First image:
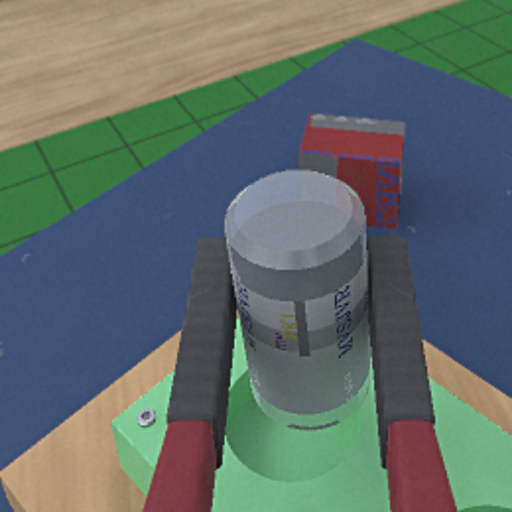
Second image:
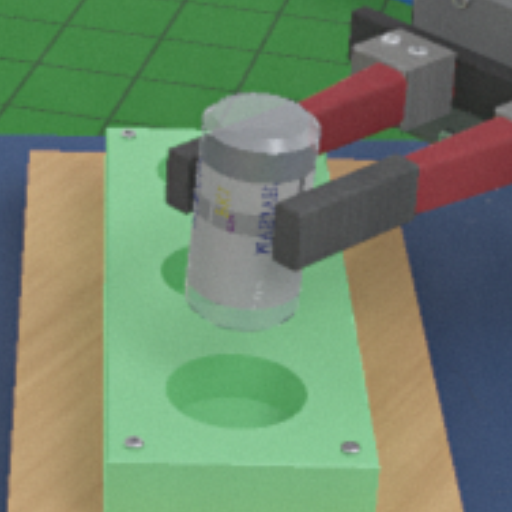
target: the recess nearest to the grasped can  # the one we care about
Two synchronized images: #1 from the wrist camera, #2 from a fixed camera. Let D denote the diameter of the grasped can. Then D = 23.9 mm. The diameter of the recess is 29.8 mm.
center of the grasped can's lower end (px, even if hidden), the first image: (311, 379)
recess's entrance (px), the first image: (292, 412)
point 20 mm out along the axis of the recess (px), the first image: (289, 350)
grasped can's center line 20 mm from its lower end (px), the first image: (304, 310)
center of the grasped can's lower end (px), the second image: (240, 306)
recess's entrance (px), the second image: (236, 390)
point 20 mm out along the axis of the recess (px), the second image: (241, 307)
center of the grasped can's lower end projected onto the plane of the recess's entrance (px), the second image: (236, 375)
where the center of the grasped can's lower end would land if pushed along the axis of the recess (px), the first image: (312, 431)
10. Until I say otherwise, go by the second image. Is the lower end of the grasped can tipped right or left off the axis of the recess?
left
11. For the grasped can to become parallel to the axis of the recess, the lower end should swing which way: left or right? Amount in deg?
3 deg right
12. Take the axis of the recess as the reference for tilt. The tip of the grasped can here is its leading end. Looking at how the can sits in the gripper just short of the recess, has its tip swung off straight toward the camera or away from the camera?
Its tip has swung 2° away from the camera.
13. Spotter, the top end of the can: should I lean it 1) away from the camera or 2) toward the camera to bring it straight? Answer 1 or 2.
1
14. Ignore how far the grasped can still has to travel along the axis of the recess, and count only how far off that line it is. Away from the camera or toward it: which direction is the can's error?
Away from the camera.
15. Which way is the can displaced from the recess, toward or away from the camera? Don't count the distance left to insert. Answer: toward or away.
away
